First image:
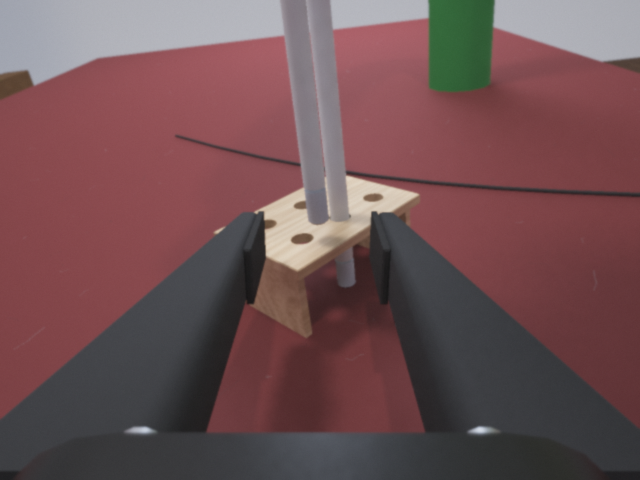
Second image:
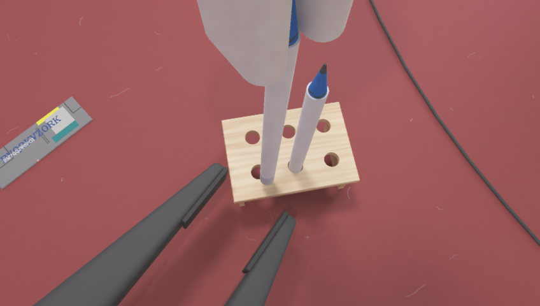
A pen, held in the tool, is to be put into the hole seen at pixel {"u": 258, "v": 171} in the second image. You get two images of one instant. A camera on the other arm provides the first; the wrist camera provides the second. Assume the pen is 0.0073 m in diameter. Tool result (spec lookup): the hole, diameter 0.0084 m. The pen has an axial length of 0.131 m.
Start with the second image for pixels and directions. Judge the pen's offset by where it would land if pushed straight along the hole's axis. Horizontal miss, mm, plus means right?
4 mm
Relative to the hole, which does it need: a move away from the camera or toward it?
away
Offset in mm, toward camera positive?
6 mm
